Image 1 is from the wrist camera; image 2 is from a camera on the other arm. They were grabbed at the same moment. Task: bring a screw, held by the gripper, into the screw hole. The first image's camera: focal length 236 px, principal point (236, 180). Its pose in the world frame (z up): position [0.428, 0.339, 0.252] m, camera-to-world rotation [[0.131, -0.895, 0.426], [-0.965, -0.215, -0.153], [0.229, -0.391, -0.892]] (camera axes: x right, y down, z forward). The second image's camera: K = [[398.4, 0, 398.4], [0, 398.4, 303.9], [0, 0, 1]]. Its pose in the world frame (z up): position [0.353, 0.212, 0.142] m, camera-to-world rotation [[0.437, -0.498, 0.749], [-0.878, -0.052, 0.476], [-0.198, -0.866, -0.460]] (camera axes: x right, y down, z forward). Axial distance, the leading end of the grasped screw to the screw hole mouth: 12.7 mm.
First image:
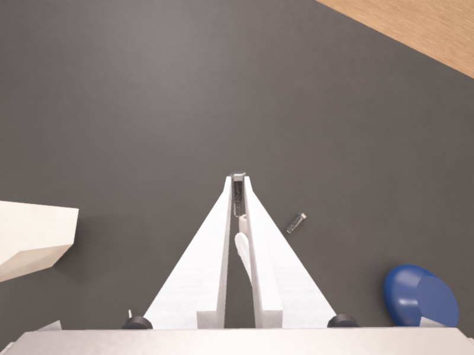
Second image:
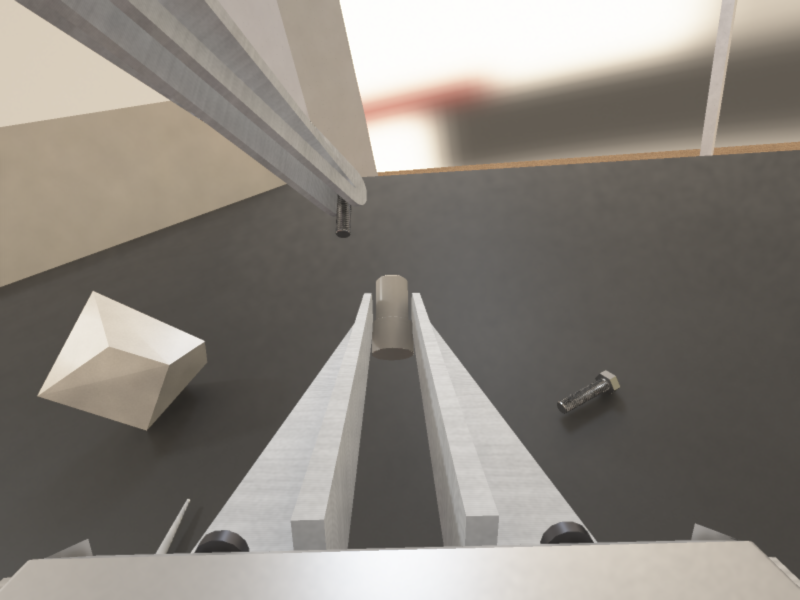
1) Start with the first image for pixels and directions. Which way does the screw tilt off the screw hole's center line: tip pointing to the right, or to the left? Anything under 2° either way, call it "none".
none
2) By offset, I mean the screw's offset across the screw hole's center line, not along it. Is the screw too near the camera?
Yes
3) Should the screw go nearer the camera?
No
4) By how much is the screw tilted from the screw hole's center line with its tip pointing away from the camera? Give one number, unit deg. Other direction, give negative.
0.0
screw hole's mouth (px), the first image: (247, 217)
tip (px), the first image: (238, 215)
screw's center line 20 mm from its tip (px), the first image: (237, 187)
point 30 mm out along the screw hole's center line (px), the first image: (247, 181)
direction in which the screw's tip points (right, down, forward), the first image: [0.01, 0.97, 0.26]
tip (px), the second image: (343, 234)
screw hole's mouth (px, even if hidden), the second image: (391, 281)
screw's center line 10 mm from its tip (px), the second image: (343, 213)
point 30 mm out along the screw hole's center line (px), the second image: (390, 223)
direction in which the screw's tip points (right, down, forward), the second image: [0.02, 0.91, -0.41]
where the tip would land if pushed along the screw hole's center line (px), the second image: (341, 262)
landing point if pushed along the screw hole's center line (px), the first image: (238, 231)
